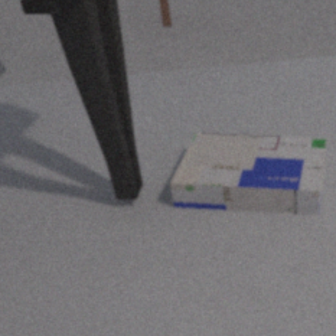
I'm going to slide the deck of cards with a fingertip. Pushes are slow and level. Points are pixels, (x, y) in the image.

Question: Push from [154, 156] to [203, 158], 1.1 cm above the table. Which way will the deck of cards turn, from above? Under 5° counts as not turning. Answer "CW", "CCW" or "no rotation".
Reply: no rotation
